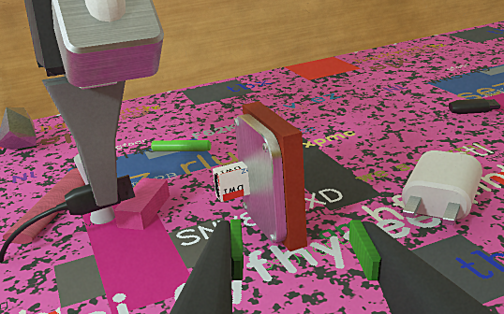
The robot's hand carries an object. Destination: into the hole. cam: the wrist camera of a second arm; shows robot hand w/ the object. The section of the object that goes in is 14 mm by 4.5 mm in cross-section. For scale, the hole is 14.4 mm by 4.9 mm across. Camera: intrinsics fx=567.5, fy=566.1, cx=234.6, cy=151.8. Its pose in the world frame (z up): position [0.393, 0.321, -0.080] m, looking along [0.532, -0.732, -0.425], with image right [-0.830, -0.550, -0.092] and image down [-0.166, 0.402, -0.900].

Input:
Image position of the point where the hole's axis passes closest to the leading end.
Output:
(139, 206)
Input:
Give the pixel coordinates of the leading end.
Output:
(131, 185)
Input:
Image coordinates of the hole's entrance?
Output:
(216, 185)
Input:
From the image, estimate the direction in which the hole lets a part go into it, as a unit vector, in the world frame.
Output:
[-0.57, -0.82, 0.00]
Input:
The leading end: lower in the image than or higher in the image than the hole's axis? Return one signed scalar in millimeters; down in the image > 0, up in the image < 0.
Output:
-13.0
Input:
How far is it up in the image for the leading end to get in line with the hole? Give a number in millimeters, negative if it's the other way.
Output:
-13.0
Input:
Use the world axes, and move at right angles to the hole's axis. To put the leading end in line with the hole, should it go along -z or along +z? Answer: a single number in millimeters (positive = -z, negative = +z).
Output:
6.6
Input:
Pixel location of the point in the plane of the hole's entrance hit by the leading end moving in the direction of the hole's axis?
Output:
(207, 166)
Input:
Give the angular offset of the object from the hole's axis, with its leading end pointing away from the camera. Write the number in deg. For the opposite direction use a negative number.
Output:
-4
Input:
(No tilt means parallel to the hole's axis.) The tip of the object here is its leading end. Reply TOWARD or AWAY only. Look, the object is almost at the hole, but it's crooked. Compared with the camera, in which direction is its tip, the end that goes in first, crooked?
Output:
TOWARD
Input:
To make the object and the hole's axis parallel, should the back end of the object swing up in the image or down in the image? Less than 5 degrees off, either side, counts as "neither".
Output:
neither
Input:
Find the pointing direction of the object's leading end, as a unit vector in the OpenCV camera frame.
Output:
[0.93, -0.29, 0.23]
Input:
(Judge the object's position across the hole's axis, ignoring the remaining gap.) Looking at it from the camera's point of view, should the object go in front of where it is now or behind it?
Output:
front
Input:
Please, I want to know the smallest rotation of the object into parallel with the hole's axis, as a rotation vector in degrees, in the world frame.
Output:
[4, -2, 2]
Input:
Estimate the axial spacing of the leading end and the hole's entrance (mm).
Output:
47.7 mm
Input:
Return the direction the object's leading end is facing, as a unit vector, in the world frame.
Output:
[-0.60, -0.79, 0.08]
